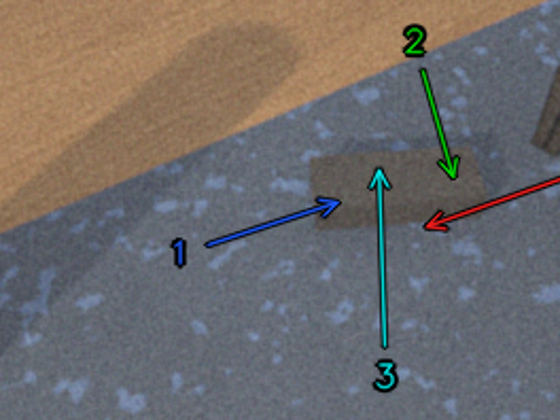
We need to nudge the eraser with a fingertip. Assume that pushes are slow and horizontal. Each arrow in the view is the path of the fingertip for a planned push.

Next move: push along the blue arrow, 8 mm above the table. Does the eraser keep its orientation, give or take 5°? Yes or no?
Yes
